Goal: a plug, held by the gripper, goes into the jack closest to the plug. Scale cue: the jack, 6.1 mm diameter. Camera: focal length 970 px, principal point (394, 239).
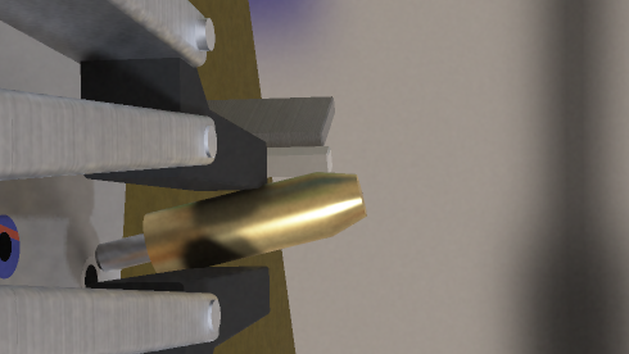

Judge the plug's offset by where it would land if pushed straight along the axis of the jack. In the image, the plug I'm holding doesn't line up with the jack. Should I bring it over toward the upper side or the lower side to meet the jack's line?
lower
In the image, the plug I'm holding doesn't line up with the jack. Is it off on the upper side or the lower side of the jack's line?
upper
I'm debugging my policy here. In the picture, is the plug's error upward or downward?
Upward
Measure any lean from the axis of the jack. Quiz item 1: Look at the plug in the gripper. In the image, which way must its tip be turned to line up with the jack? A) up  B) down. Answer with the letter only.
A
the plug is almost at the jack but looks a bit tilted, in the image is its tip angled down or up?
its tip is angled down.
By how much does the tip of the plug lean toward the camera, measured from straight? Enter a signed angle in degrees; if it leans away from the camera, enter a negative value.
2.6°
